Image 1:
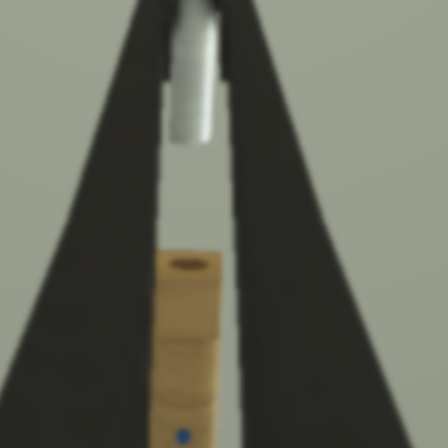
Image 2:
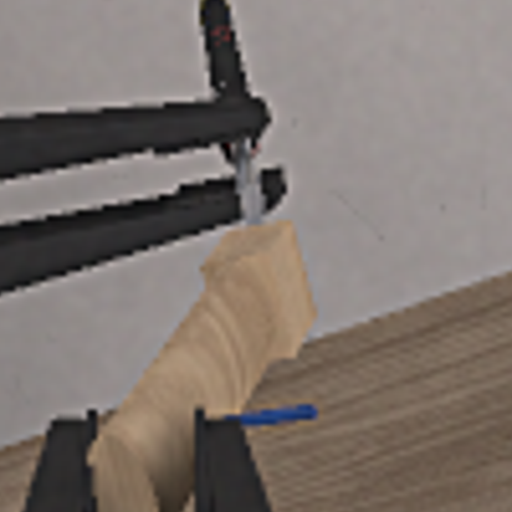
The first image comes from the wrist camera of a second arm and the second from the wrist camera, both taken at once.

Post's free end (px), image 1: [189, 137]
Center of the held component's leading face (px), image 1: [188, 264]
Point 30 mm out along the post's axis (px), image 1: [182, 271]
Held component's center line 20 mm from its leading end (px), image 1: [185, 374]
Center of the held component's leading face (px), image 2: [272, 273]
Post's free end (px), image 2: [253, 207]
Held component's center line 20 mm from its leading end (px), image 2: [222, 350]
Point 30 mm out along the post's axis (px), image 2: [268, 286]
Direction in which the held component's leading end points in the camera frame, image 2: [0.28, -0.18, 0.94]
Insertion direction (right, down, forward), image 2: [0.00, -0.13, 0.99]
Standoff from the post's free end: 0.0291 m
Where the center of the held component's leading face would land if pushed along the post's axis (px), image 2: [256, 198]
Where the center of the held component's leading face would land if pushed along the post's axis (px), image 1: [195, 134]

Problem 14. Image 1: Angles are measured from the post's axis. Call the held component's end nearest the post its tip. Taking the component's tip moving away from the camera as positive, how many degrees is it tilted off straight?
17°

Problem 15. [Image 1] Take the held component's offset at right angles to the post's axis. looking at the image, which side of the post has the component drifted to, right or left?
right

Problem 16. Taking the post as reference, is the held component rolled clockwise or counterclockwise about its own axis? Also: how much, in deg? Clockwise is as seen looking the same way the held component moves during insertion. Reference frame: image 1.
11 degrees counterclockwise

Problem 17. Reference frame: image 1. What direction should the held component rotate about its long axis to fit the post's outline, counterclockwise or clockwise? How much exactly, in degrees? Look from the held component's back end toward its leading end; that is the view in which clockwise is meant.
11 degrees clockwise

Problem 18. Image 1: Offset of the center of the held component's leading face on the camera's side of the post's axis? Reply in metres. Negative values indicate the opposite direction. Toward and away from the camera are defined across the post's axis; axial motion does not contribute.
-0.0007

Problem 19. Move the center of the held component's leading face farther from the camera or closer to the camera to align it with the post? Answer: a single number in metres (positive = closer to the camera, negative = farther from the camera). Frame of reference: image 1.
+0.0007
